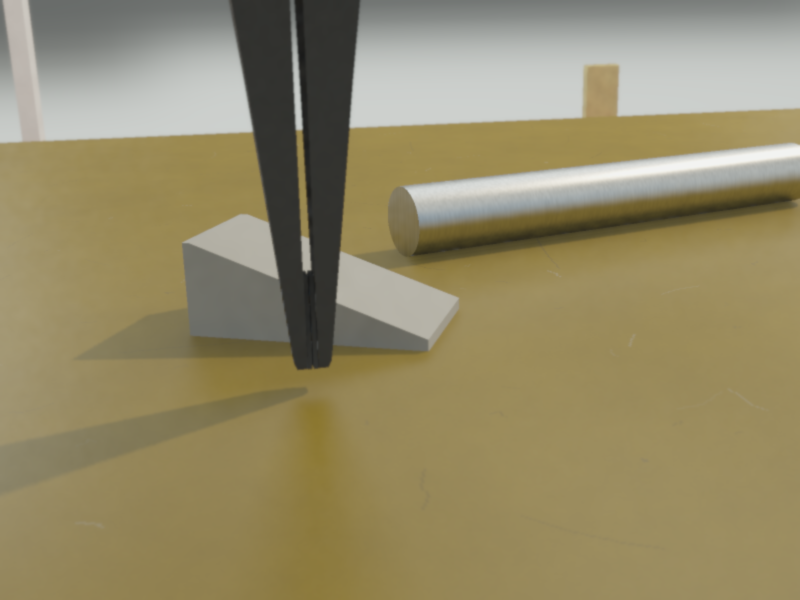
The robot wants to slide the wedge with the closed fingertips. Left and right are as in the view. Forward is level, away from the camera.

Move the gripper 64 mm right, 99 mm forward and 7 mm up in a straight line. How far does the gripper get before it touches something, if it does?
About 25 mm
